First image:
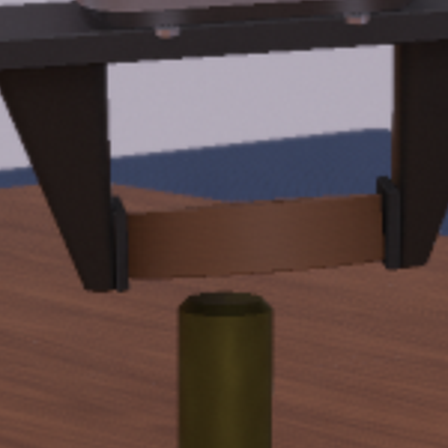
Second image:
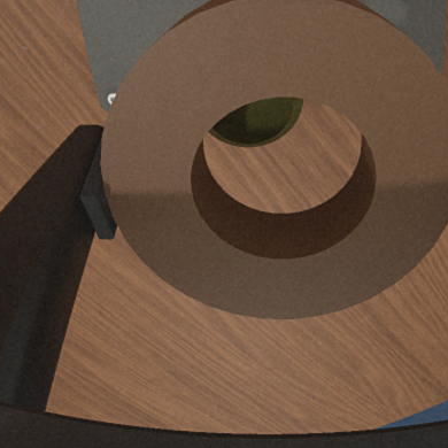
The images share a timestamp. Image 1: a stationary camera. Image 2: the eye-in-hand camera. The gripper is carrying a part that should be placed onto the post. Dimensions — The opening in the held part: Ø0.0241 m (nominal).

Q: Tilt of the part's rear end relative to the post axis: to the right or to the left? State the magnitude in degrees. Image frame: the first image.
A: Left, 4 deg
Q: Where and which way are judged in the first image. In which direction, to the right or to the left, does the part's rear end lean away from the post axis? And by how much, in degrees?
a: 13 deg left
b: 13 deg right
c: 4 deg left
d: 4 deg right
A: c
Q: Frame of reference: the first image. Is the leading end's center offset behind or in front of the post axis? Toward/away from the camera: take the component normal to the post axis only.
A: In front
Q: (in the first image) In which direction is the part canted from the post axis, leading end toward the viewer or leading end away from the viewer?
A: Toward
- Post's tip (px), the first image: [224, 298]
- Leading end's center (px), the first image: [254, 268]
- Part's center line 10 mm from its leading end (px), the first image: [250, 214]
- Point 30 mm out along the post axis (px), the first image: [224, 139]
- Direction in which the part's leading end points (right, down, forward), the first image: [0.07, 0.99, 0.08]
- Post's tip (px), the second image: [248, 105]
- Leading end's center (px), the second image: [282, 146]
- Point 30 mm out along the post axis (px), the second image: [248, 236]
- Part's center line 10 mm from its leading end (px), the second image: [283, 178]
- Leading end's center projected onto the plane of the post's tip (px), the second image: [280, 125]
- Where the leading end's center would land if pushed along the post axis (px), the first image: [254, 301]
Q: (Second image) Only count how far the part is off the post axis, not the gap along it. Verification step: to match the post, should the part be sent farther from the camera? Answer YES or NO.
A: NO
